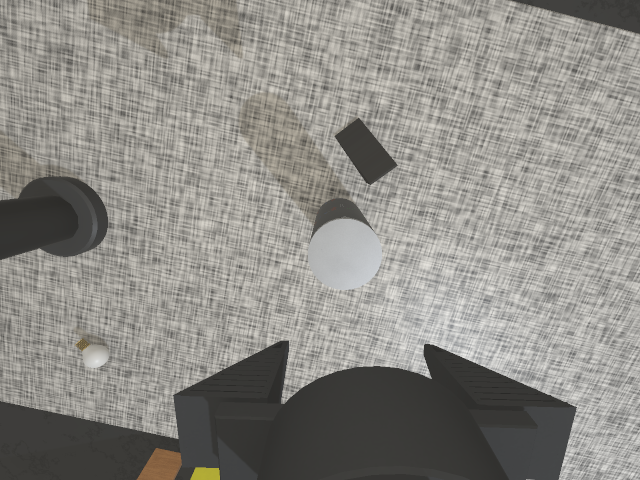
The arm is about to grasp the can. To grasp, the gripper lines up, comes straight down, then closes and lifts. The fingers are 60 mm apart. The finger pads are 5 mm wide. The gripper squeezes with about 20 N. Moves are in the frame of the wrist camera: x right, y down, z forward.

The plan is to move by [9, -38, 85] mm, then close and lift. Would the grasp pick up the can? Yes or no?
No

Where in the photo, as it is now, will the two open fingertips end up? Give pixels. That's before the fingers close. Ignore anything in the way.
[312, 253] and [395, 254]

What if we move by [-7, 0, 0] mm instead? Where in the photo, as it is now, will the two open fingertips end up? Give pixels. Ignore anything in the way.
[273, 345] and [408, 349]

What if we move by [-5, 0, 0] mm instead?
[278, 345] and [413, 349]

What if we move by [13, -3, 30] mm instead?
[317, 321] and [428, 323]
